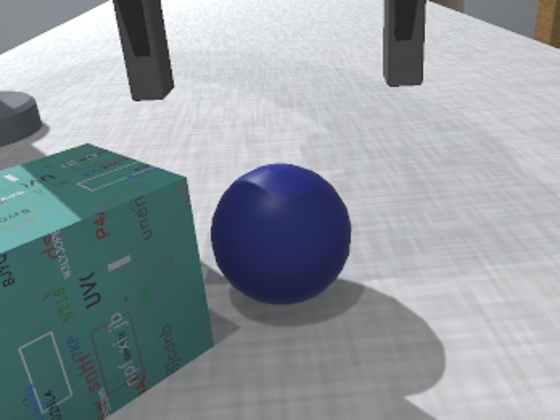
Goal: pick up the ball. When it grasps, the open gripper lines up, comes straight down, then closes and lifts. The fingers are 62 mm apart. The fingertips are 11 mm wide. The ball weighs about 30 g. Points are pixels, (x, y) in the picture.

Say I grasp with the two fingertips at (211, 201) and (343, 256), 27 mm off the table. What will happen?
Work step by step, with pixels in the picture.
Way in: clear.
The fingers overlap it by 19 mm from their tips.
Width at the pads: 43 mm
Once gripped, the pads press on it about 10° from head-on.
Weight: about 30 g
Center of mass: (281, 234), 4 mm horizontally from the middle of where it's gripped
The pads can hold that.
Answer: It's held firmly, and lifts cleanly.
